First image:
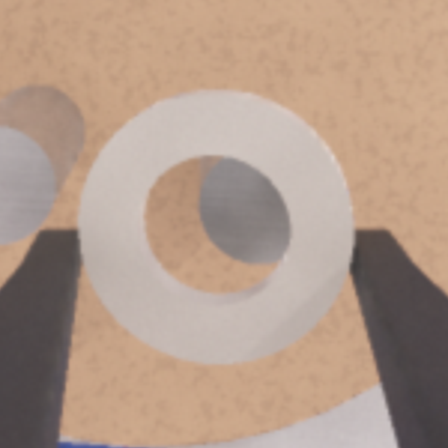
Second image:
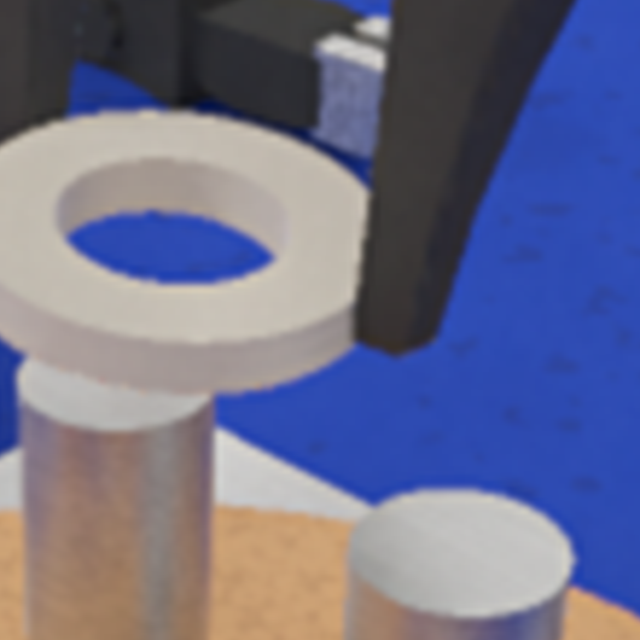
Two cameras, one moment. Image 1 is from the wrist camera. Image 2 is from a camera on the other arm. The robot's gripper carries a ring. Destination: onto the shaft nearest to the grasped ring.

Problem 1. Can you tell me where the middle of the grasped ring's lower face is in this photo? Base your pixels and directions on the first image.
(217, 221)
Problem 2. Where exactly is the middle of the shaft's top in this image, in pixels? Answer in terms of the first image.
(259, 205)
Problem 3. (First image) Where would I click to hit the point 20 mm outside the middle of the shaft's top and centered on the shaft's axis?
(269, 246)
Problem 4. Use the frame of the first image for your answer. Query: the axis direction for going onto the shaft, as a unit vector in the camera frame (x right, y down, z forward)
[0.03, -0.14, 0.99]
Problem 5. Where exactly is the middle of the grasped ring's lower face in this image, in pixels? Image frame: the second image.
(167, 273)
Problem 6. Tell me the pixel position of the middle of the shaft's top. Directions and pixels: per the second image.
(117, 377)
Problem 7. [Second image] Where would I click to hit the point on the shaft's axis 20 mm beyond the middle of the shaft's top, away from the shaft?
(117, 151)
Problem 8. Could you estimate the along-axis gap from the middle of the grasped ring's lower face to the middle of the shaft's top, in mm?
11.9
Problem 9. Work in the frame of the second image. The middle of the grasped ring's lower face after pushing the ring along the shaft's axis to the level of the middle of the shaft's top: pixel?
(165, 405)
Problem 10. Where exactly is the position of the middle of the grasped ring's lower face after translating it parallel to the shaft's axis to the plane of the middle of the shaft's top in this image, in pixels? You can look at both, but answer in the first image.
(215, 199)
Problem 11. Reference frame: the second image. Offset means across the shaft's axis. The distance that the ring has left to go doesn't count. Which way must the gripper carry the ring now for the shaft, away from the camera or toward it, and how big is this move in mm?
Away from the camera, 4.3 mm.
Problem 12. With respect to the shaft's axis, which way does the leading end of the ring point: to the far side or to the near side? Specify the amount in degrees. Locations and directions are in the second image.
4.4° to the far side
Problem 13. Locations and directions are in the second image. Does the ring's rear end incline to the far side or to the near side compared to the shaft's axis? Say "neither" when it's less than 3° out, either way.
Near side
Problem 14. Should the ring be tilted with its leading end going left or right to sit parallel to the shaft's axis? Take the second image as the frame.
Right
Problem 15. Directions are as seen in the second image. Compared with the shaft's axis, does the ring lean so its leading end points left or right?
Left
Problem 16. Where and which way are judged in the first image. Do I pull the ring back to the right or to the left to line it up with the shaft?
right
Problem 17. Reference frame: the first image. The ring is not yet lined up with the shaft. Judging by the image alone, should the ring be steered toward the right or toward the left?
Toward the right
